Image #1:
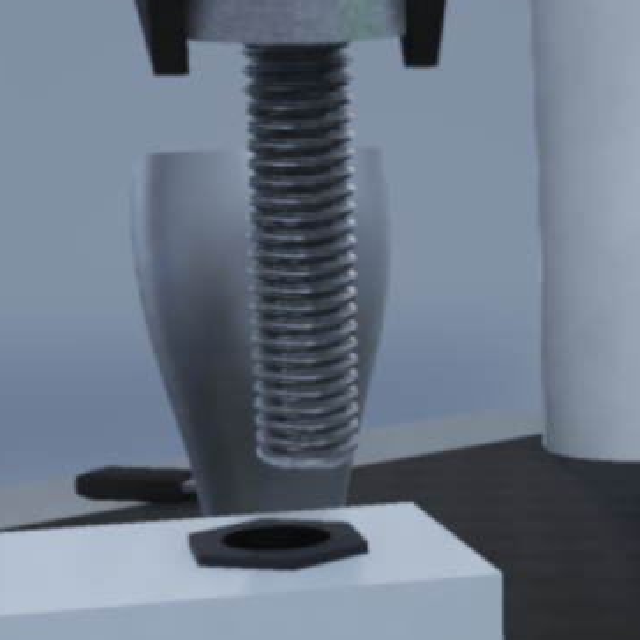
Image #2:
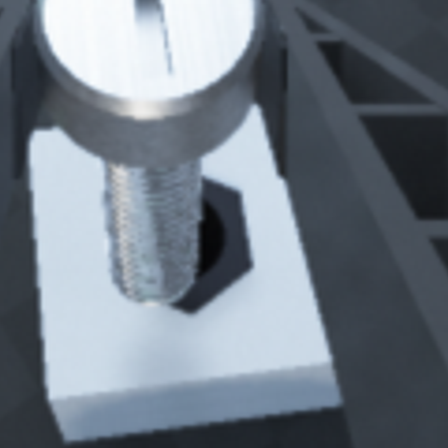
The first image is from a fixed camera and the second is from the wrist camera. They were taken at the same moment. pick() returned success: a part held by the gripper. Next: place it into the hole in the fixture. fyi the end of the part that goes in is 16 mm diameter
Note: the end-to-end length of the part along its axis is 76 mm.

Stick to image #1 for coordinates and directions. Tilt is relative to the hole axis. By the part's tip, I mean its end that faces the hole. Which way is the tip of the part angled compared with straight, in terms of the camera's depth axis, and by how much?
Away from the camera, 9.6°

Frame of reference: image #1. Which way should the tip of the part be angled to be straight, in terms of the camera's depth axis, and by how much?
Toward the camera, 9.6°

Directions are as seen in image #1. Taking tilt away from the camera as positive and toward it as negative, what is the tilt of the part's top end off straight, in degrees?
-9.6°

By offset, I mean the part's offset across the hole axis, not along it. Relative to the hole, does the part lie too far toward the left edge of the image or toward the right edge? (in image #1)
It lies too far toward the right edge.

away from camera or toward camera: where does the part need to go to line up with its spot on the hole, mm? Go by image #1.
toward camera, 8.7 mm
